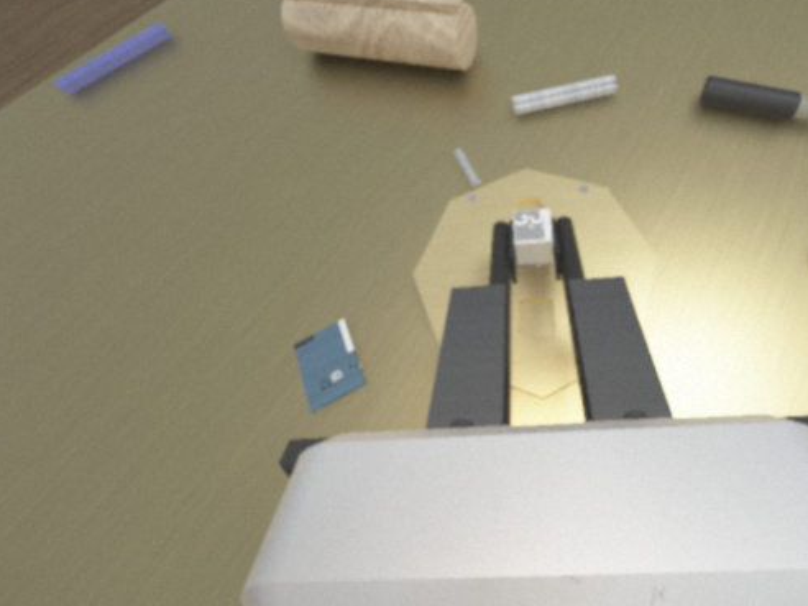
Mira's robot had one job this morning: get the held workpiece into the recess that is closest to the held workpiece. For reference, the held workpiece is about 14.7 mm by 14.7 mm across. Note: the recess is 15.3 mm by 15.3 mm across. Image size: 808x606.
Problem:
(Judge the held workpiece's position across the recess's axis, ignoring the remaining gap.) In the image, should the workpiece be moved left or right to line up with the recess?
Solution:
Left

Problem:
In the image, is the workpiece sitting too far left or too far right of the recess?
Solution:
Right
